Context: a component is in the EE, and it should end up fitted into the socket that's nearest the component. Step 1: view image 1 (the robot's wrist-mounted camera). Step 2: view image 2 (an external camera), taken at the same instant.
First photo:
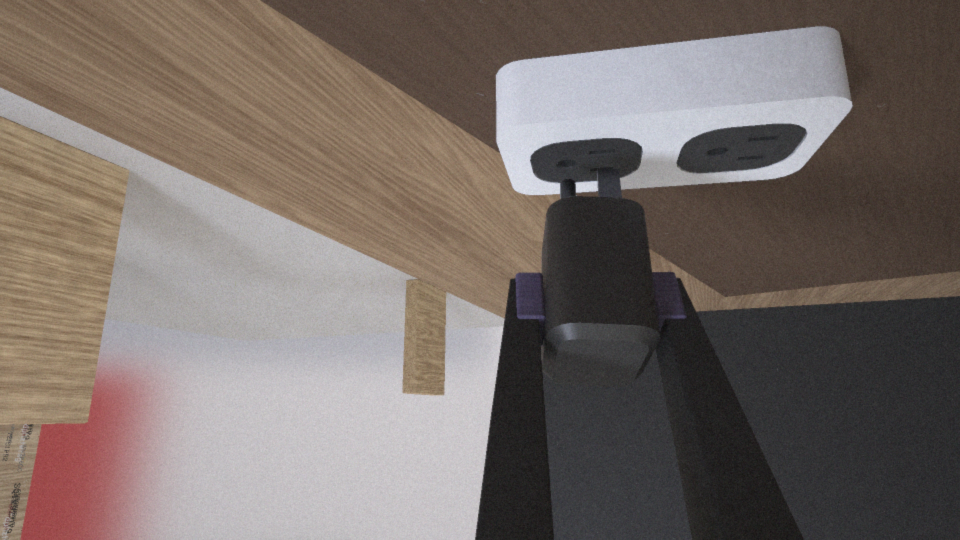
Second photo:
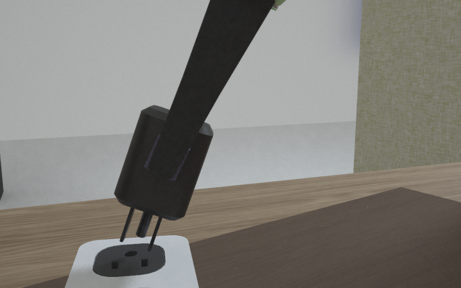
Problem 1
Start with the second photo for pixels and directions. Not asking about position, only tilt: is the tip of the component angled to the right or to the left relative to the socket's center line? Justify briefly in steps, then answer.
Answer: Tip at (138,240)
20 mm back along its center line: (152,199)
If it were straight, that would be at (136,197)
The difference has a component of 15.5 px to the right
At about 2.28 px/mm, that's 15.5 / 2.28 = 6.8 mm
Its back end leans asin(6.8 / 20) = 20° that way, so its tip points to the left
So: Left
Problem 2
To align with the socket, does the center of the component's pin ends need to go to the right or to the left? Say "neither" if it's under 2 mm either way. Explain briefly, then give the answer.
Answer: Tip at (138,240), socket at (129,258)
Gap along the axis ≈ 8.7 mm
Pushed straight in, it lands at (138,258)
Its miss has a component of 8.8 px to the right
Scale that way ≈ 2.25 px/mm
Offset = 8.8 / 2.25 = 3.9 mm
So: Left
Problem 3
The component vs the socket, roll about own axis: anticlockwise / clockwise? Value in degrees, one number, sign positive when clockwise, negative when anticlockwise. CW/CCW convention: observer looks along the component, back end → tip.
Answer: +9
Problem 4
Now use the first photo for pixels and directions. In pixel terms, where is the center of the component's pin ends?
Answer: (587,183)
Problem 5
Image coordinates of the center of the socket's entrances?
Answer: (585,162)
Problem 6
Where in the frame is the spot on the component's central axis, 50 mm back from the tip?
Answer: (595,329)
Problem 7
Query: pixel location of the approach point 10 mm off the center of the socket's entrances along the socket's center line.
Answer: (587,192)
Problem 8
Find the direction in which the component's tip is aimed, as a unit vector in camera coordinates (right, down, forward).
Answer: [0.06, -0.83, 0.55]
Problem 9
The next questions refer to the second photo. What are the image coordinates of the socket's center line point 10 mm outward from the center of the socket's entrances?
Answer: (129,238)
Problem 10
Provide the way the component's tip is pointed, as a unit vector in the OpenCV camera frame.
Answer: [-0.34, 0.93, 0.12]
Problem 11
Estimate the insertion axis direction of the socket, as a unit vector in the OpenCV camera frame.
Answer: [0.00, 0.98, 0.18]
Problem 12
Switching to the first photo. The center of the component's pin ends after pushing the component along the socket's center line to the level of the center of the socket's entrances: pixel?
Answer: (586,157)
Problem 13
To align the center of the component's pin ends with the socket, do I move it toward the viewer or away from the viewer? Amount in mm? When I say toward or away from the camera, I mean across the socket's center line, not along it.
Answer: Away, 3.9 mm
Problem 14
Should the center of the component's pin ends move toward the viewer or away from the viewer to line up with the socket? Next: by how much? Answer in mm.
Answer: Away, 3.9 mm
